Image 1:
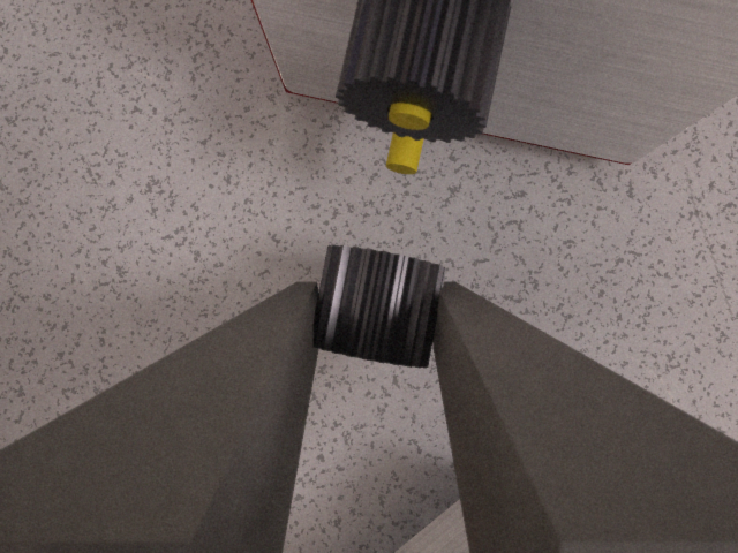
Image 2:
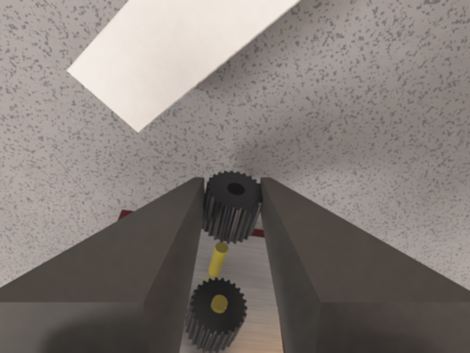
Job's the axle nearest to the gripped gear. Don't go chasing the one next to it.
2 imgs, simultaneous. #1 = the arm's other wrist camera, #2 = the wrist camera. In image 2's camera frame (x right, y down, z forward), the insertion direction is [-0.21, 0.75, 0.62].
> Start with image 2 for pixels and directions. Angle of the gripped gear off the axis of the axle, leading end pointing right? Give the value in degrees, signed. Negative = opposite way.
1.9
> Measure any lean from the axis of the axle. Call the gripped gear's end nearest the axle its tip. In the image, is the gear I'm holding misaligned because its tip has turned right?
Yes
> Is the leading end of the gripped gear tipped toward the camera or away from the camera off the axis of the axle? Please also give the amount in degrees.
toward, 1.4°
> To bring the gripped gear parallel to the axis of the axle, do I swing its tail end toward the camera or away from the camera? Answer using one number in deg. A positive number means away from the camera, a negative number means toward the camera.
-1.4
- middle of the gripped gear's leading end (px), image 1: (386, 258)
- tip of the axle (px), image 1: (401, 169)
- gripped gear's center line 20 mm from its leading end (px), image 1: (369, 346)
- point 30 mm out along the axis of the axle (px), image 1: (372, 298)
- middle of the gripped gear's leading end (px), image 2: (227, 222)
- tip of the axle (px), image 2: (221, 247)
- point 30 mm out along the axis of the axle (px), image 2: (233, 209)
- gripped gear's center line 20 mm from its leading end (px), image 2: (235, 192)
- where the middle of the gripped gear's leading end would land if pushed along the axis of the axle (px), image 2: (219, 247)
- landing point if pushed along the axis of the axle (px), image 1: (405, 170)
